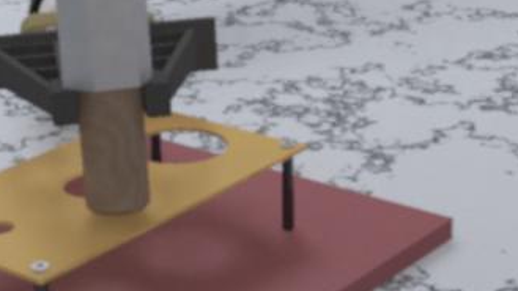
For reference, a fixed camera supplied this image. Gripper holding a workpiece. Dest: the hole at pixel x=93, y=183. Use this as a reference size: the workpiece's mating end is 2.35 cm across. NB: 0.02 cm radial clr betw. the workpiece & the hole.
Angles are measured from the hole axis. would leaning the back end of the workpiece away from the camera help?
no
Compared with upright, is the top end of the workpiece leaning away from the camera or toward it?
away
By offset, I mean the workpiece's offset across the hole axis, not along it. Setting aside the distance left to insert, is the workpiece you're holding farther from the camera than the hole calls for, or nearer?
Nearer
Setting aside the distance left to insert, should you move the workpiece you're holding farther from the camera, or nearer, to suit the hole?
Farther
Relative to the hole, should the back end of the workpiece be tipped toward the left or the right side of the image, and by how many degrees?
Toward the right side, 2 degrees
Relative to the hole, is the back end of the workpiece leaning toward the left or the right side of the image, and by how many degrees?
Toward the left side, 2 degrees
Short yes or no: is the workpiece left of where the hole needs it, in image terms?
No
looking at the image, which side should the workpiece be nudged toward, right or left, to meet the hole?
left
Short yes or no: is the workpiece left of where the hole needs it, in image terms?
No
